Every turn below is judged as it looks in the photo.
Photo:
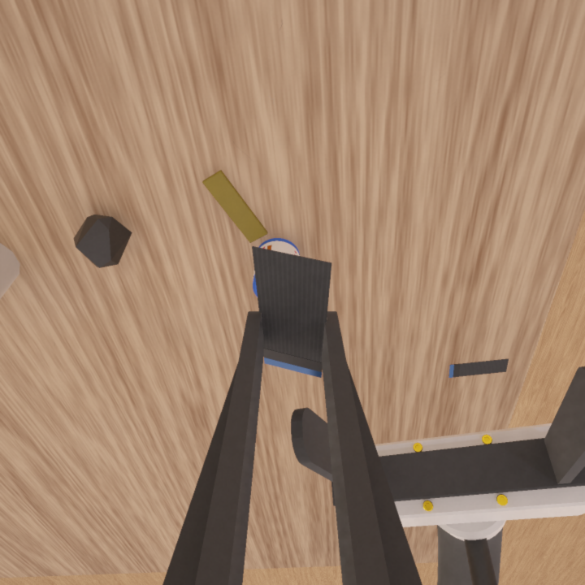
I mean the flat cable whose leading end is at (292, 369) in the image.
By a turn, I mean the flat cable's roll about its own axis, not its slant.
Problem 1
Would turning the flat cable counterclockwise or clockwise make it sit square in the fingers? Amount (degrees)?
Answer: counterclockwise, 16°
